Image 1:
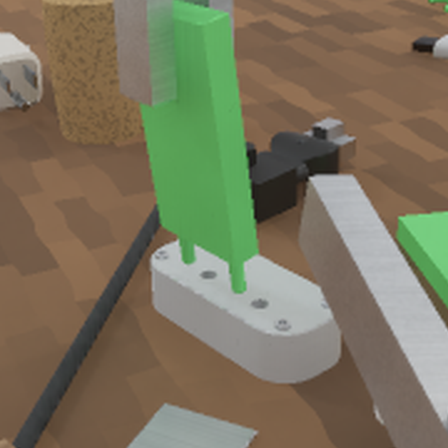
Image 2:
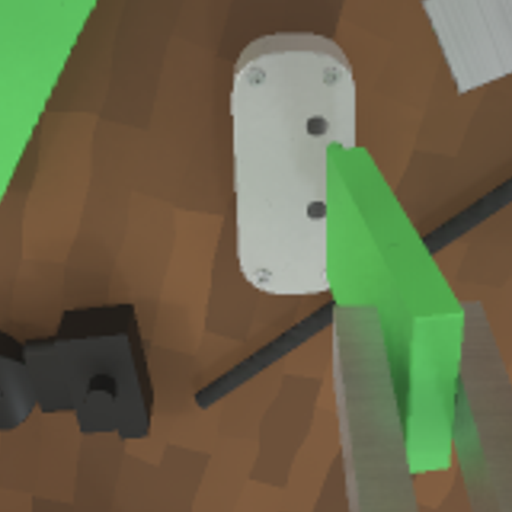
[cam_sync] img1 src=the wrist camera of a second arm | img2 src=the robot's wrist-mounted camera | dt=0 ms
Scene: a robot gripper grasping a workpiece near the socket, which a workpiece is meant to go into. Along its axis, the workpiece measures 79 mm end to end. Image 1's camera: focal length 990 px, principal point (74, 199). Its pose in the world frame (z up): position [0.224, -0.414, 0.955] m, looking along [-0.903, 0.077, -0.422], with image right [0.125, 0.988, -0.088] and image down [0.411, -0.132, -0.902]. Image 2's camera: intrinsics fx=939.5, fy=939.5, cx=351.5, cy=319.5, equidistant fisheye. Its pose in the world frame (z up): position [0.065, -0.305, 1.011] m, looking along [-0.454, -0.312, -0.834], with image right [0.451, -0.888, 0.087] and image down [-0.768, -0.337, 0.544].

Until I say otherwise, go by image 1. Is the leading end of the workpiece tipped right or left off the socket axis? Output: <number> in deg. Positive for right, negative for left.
+5
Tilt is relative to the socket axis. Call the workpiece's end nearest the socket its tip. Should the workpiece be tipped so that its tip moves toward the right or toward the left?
Its tip should move toward the left.
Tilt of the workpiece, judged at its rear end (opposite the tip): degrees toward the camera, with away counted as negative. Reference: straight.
5°
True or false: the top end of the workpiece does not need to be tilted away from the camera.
False
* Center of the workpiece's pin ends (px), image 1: (213, 275)
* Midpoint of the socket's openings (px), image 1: (233, 289)
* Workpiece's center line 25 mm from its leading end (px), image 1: (202, 199)
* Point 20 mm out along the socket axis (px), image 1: (232, 225)
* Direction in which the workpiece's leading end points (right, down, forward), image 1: [0.19, 0.85, 0.48]
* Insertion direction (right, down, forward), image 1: [0.09, 0.90, 0.42]
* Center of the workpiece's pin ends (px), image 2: (333, 191)
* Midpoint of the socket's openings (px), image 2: (316, 169)
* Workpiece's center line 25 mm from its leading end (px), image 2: (358, 242)
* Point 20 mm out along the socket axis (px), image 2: (322, 207)
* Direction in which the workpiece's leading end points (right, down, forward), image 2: [-0.22, -0.53, 0.82]
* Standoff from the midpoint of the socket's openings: 3.9 mm
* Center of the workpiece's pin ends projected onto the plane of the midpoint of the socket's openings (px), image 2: (332, 184)
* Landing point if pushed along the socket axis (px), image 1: (214, 288)
